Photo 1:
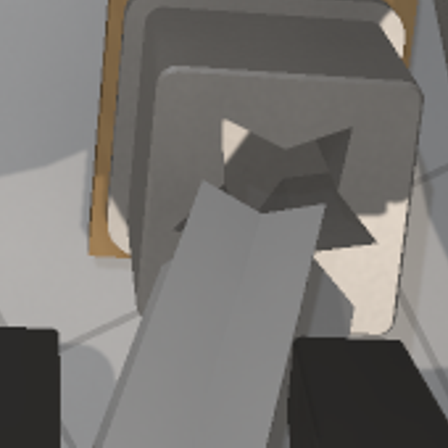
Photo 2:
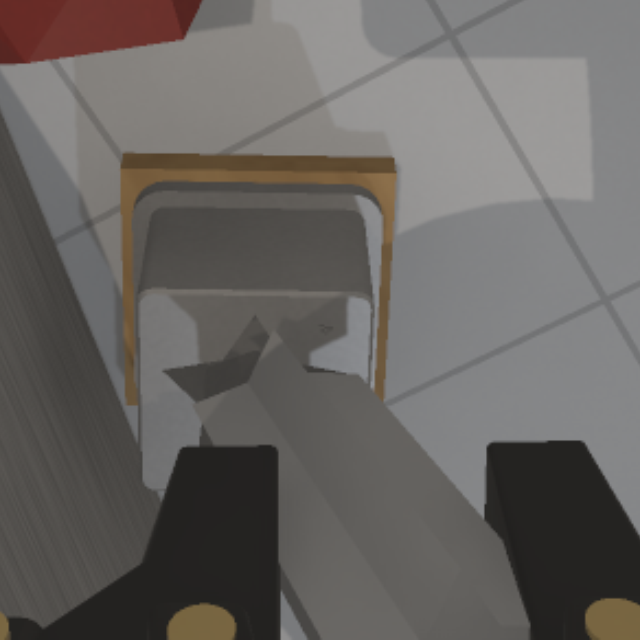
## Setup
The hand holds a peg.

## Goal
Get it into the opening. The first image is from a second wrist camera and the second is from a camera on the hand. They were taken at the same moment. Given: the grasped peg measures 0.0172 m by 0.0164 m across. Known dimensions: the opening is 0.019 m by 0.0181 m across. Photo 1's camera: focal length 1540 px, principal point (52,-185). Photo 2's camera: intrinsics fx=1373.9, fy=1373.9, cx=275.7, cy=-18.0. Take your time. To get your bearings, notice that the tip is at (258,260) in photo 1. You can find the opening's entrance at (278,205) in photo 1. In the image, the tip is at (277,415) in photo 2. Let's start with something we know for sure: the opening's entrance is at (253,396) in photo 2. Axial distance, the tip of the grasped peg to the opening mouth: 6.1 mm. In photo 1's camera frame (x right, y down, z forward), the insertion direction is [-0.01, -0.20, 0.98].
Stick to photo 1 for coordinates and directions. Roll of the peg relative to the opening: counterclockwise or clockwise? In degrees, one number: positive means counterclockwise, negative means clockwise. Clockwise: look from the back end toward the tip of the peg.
+2
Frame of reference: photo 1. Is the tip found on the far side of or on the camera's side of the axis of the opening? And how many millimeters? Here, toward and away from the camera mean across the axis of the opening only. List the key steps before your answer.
Photo 1: tip at (258,260), opening at (278,205)
Photo 2: tip at (277,415), opening at (253,396)
Let g be the gap along the axis, d the offset away from photo 1's camera, and s the offset to the right in photo 1
s ≈ -3.2 mm
In photo 1 it looks 3.9 mm out along the axis: 0.46 g + 0.89 d + 0.02 s = 3.9
In photo 2 it looks 1.7 mm out along the axis: 0.61 g - 0.74 d + 0.3 s = 1.7
Solving: g = 6.0 mm, d = 1.4 mm
Answer: far side, 1.4 mm
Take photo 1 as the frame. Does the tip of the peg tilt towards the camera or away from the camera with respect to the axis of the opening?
towards
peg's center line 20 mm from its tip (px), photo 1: (209,424)
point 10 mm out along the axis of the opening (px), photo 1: (296,258)
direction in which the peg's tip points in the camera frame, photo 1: [0.30, -0.37, 0.88]
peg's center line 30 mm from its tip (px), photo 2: (391,583)
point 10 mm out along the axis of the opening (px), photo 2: (252,461)
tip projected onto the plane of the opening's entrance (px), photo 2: (277,377)
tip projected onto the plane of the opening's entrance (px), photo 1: (249,228)
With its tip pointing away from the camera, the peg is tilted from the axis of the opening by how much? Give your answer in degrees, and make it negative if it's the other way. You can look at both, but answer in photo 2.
+12
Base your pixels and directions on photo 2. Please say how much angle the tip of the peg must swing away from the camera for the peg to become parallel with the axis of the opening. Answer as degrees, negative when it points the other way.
-12
